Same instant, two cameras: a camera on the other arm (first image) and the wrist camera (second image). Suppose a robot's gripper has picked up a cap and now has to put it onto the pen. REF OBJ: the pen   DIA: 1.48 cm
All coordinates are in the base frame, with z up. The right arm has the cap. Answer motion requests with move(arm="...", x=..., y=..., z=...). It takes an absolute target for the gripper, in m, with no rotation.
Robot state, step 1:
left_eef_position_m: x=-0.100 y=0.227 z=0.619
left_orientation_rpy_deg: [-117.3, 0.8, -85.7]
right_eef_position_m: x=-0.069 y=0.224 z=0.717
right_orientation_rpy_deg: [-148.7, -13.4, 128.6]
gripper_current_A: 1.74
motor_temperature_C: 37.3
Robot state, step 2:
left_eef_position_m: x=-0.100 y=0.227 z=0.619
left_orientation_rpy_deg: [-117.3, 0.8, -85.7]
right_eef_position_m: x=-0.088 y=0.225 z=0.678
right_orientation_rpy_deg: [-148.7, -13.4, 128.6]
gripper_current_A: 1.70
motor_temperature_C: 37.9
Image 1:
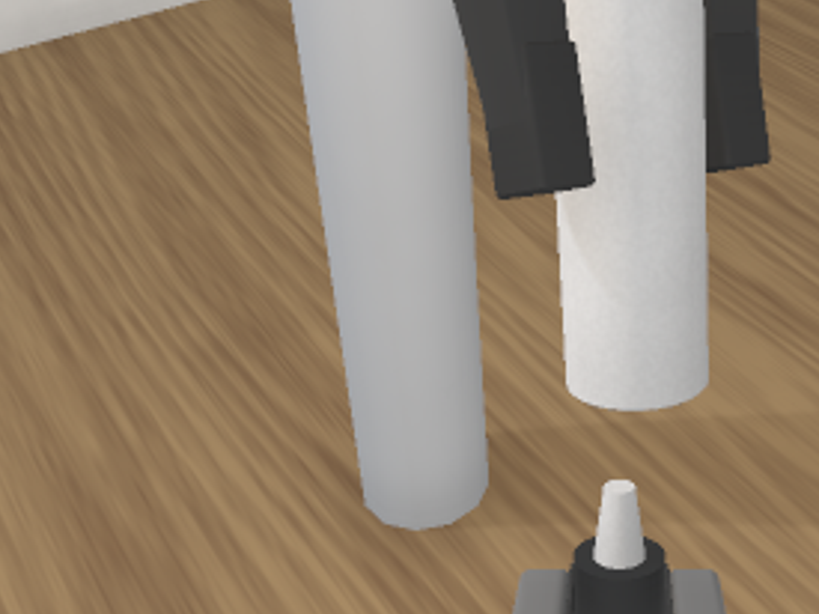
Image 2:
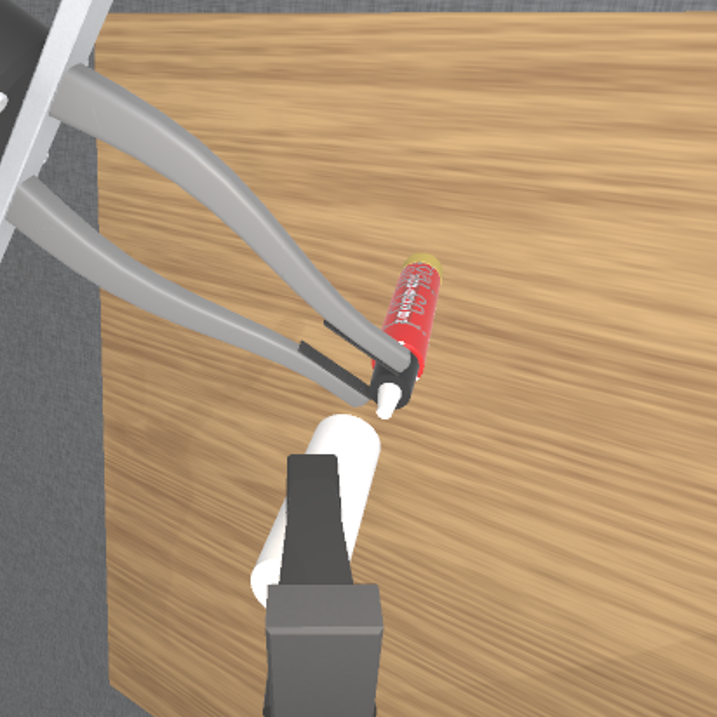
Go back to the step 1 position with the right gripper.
move(arm="right", x=-0.069, y=0.224, z=0.717)
